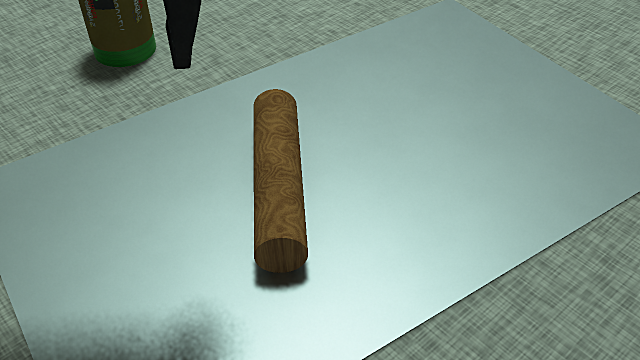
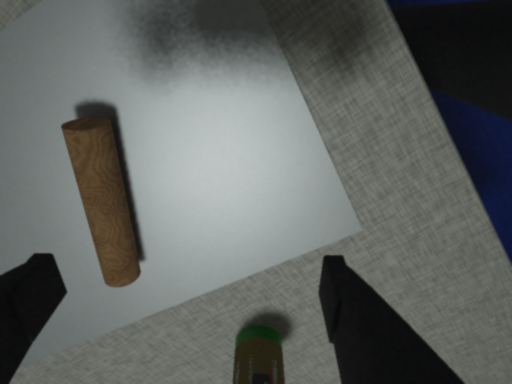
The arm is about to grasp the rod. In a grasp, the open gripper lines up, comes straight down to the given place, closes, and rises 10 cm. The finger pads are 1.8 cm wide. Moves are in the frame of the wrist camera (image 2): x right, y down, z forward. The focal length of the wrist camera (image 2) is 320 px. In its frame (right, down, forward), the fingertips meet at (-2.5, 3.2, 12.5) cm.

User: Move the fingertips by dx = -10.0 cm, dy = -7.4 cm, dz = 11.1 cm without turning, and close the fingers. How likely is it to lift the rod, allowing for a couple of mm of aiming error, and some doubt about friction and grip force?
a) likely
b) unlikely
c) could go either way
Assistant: a

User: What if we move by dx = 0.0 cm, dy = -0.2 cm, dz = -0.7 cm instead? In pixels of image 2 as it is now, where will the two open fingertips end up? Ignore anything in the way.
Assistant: (50, 272) and (324, 273)

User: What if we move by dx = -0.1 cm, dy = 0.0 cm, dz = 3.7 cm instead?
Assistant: (104, 254) and (304, 256)

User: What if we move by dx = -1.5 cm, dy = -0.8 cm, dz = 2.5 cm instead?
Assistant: (61, 243) and (277, 244)

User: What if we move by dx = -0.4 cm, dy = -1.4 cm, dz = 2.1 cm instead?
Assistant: (80, 230) and (302, 231)

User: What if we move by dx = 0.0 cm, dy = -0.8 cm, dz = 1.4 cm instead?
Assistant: (81, 247) and (313, 248)

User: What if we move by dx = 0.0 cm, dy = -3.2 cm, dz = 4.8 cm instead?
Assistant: (115, 191) and (302, 193)

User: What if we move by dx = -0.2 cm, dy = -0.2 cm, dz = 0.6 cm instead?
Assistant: (65, 265) and (312, 266)
